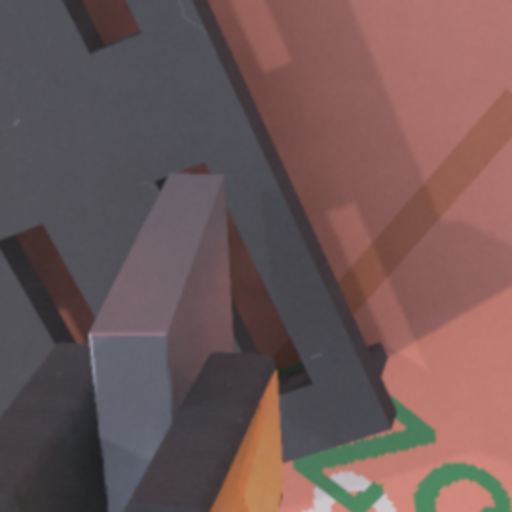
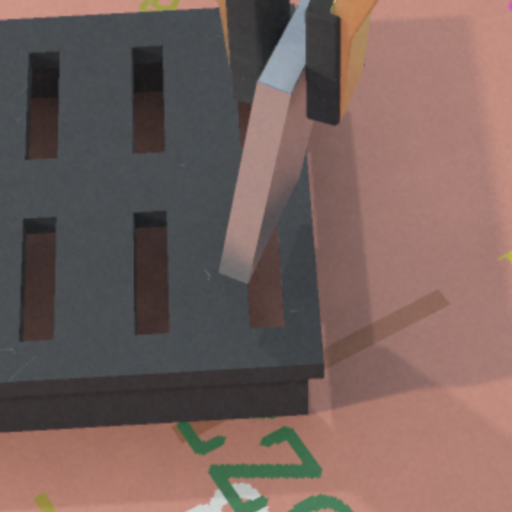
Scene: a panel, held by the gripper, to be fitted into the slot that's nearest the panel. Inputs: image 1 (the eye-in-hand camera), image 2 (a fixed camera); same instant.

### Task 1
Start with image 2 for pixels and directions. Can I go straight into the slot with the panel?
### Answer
No. Tilt the panel's back end 10° to the left, pivoting on its tip. Twist it 23° anticlockwise, as seen from its back end. Shift the panel 2.7 mm nearer to the camera. Then push it straight in.
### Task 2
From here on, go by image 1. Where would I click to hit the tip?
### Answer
(205, 301)
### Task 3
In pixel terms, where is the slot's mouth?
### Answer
(236, 286)
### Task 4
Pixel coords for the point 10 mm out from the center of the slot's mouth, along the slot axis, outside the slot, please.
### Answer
(219, 313)
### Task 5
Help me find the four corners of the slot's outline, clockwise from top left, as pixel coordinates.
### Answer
(154, 181), (204, 162), (313, 384), (265, 399)
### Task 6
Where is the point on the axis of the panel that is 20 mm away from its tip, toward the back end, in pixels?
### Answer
(188, 354)
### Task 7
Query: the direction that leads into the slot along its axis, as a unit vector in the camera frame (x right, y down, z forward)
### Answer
[0.08, -0.51, 0.86]
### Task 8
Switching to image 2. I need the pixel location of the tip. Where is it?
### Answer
(259, 224)
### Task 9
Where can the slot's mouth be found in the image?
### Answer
(263, 264)
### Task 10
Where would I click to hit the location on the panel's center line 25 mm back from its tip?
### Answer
(276, 149)
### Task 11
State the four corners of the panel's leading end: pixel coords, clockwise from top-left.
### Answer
(271, 166), (299, 177), (247, 284), (218, 273)
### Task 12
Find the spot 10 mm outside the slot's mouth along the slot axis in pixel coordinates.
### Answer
(262, 237)
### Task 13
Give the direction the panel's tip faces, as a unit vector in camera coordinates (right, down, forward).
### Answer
[-0.15, 0.52, 0.84]
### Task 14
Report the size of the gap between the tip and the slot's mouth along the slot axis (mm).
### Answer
11.4 mm
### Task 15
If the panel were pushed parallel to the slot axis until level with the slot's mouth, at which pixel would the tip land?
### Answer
(261, 255)
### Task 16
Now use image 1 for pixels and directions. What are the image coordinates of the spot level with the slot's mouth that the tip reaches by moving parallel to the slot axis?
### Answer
(226, 270)
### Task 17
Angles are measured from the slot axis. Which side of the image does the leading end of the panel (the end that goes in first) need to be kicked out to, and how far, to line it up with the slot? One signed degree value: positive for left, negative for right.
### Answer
-9°
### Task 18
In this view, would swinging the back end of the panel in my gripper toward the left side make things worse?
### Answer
No
